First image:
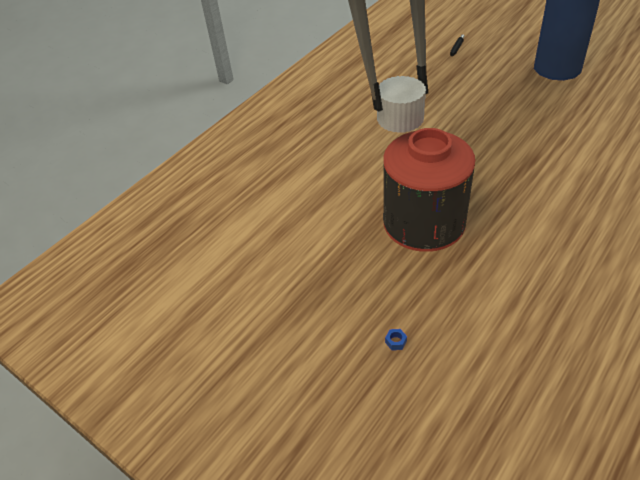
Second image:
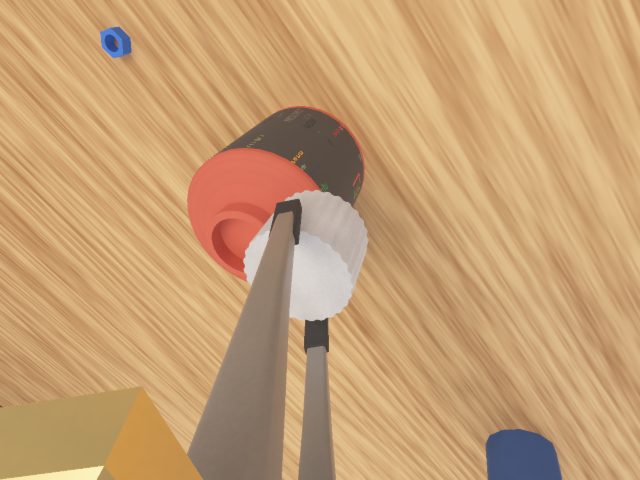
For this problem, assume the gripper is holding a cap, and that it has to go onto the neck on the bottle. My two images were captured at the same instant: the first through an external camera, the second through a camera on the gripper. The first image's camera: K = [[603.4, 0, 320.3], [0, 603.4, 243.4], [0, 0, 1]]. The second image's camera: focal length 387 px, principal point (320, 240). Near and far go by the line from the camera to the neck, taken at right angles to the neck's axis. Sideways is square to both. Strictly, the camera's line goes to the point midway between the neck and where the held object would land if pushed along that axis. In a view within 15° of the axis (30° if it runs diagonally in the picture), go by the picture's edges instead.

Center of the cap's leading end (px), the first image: (400, 118)
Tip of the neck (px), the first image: (430, 140)
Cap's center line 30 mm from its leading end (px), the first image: (401, 90)
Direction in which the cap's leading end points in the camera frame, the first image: [0.07, 0.67, 0.74]
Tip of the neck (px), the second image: (241, 246)
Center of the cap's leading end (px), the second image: (319, 234)
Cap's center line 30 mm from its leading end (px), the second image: (297, 275)
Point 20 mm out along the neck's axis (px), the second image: (221, 271)
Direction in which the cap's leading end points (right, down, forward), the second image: [0.28, -0.53, 0.80]
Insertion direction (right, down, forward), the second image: [0.28, -0.53, 0.80]
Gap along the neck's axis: 0.2 mm
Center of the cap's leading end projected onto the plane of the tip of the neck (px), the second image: (319, 234)
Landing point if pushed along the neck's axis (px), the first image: (400, 118)
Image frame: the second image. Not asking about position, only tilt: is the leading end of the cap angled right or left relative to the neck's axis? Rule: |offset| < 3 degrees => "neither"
neither
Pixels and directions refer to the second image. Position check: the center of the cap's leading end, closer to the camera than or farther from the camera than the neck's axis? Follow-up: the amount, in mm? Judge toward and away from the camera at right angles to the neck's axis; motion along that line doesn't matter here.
Closer, 32.6 mm
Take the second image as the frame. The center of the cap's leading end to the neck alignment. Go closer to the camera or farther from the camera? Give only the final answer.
Farther
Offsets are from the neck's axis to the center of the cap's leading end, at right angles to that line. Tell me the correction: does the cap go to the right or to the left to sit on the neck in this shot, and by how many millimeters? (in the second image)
To the left, 26.6 millimeters
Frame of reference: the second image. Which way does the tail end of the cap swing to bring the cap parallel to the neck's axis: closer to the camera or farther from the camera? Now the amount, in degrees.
0 degrees
